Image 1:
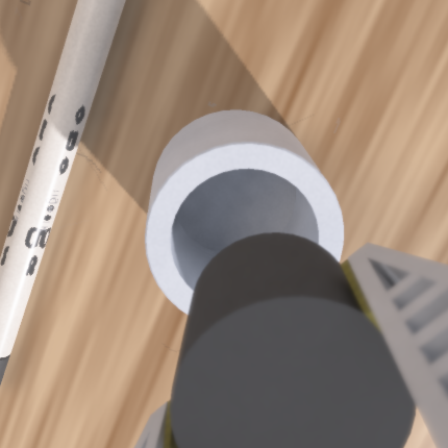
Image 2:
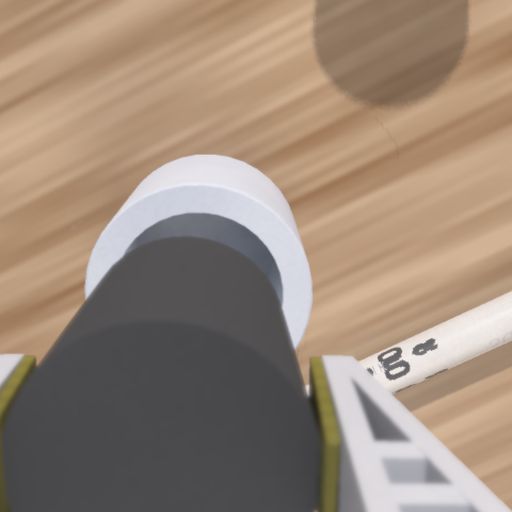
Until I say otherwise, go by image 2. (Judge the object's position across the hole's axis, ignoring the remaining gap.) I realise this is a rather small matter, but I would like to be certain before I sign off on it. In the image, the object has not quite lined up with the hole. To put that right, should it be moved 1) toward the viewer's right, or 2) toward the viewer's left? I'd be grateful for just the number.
1

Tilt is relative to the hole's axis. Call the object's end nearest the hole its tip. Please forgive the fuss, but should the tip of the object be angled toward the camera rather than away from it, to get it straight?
No

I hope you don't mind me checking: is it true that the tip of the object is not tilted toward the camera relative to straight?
No

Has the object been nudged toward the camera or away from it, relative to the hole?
Toward it
